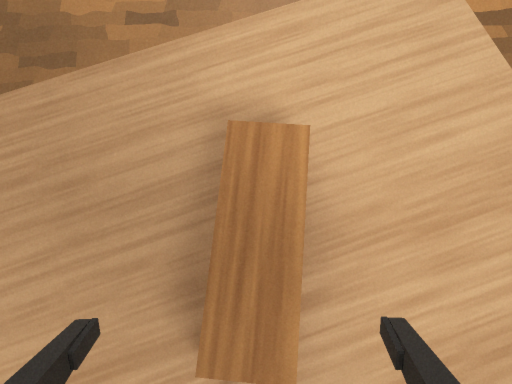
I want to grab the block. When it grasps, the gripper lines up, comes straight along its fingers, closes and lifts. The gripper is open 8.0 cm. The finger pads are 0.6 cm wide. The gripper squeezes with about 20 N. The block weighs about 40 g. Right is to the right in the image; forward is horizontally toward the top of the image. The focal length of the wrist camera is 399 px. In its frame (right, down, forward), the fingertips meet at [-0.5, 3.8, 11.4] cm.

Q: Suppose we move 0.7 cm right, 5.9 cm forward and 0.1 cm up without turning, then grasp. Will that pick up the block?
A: No

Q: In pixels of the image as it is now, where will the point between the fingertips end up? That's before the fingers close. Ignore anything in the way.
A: [262, 137]

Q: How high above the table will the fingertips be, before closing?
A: 4.0 cm

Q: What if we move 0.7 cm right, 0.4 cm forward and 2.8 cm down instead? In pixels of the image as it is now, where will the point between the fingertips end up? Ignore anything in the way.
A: [265, 313]

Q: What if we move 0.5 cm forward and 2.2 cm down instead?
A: [243, 311]

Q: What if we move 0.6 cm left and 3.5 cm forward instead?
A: [219, 208]
